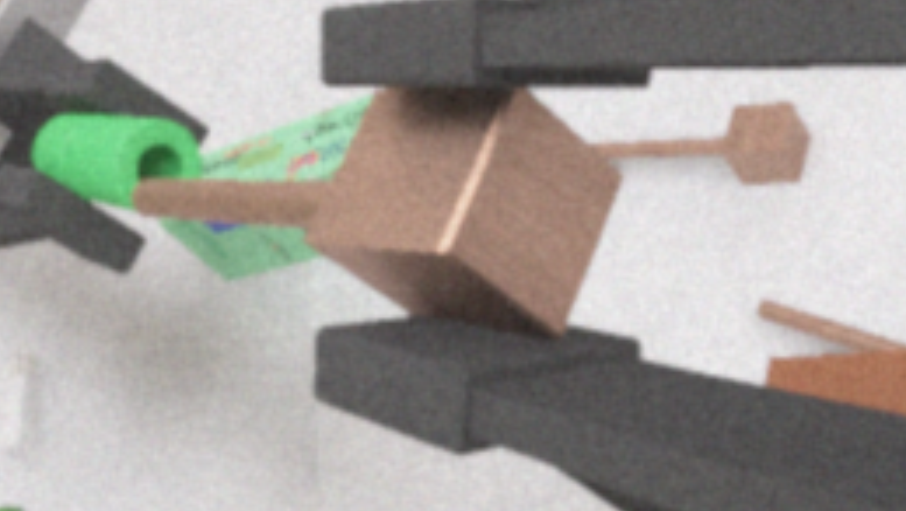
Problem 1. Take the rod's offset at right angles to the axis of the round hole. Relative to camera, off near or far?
Near
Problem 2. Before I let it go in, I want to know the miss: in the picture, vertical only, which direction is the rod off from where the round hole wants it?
Down
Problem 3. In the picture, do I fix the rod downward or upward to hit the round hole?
Fix it upward in the picture.
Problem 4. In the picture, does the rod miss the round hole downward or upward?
It misses downward in the picture.
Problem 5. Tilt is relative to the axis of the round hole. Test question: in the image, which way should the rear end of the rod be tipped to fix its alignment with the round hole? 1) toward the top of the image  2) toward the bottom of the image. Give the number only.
2
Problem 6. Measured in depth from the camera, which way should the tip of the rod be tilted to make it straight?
Away from the camera
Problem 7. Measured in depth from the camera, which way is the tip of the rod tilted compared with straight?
Toward the camera
